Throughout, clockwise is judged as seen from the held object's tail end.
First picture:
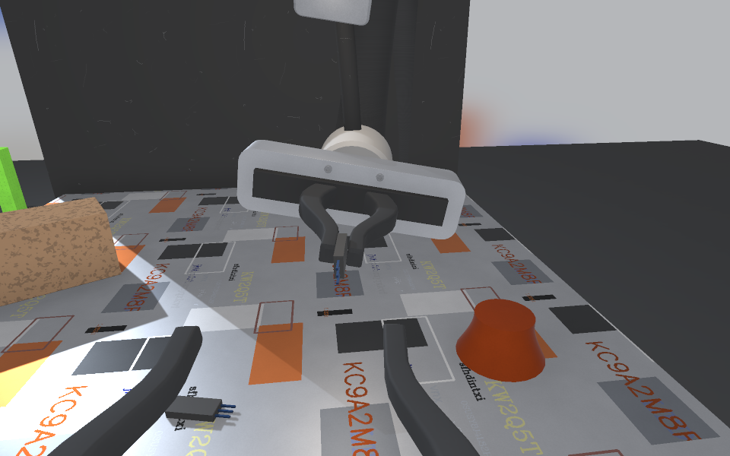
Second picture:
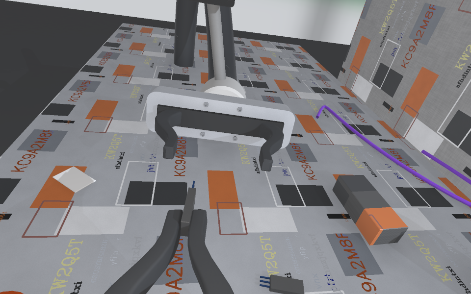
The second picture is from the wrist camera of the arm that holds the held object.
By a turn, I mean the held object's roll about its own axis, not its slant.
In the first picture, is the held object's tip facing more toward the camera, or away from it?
toward
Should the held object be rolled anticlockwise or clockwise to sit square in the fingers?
anticlockwise
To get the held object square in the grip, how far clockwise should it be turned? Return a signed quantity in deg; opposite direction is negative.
-9.5
